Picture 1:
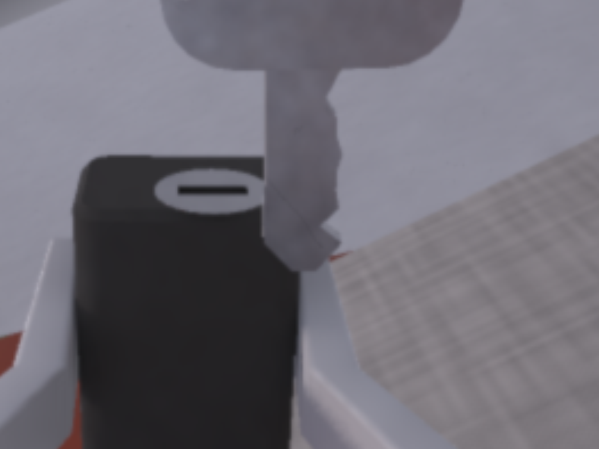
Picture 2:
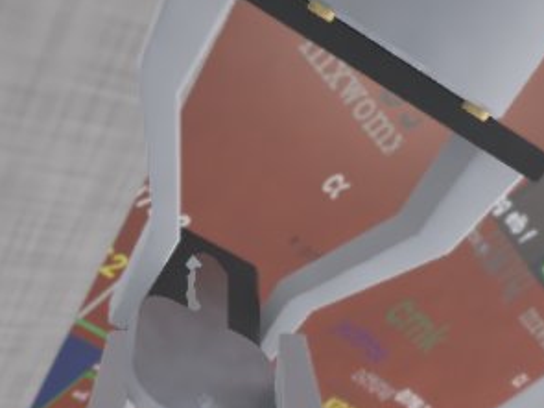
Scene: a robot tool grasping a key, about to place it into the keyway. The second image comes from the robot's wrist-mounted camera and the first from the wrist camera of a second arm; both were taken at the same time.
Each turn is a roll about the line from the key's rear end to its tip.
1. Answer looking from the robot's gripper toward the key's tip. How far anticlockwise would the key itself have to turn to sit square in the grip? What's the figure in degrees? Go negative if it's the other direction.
32
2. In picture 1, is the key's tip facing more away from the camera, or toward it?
Away
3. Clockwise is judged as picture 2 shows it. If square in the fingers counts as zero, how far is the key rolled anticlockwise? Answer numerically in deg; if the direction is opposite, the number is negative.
-32
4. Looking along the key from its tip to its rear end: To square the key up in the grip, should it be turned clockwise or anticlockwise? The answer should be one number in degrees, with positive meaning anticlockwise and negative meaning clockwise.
-32
